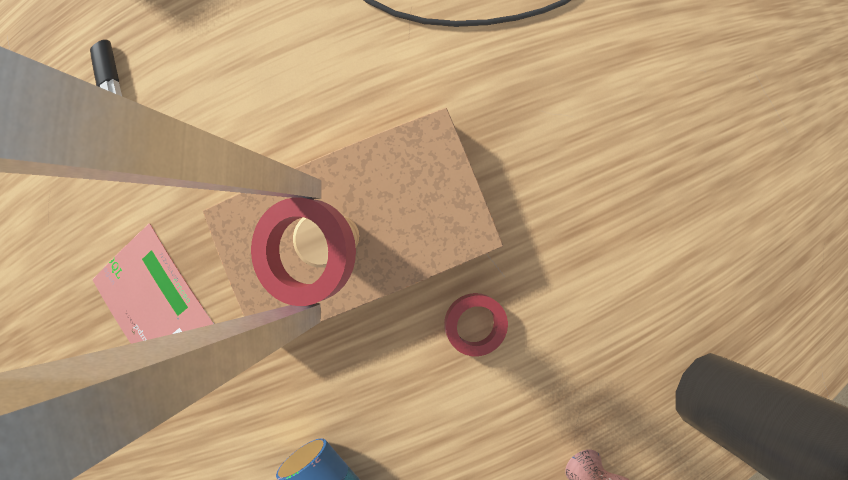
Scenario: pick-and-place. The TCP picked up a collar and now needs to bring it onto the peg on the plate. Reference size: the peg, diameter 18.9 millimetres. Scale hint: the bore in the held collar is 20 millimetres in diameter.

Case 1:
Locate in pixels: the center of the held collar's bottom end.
(308, 250)
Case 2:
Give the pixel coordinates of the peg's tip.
(319, 239)
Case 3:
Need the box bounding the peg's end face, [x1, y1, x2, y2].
[295, 214, 344, 264]
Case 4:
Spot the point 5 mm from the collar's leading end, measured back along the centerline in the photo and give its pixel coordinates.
(300, 251)
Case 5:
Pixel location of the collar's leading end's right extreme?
(356, 251)
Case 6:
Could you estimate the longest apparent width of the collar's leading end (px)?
102 px
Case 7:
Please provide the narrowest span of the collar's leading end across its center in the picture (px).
90 px
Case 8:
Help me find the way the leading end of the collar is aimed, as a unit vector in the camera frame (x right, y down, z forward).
[0.18, -0.02, 0.98]
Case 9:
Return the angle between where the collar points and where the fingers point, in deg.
5°
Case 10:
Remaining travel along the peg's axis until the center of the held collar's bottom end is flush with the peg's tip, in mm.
Can't tell exactly from nearly end-on: probably 11 to 26 mm. A look from the side would settle it.
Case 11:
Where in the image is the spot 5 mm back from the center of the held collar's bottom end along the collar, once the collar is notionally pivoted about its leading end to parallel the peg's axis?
(304, 251)
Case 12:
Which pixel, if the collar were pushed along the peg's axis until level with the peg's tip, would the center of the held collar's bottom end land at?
(317, 248)
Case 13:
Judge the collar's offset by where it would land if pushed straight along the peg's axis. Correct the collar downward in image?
No
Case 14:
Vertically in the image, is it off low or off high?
Low
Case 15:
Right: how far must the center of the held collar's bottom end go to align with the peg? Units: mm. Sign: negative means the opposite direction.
0.9
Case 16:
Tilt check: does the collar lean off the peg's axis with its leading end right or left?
Right
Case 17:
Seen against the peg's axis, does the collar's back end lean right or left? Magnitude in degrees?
Left, 15°
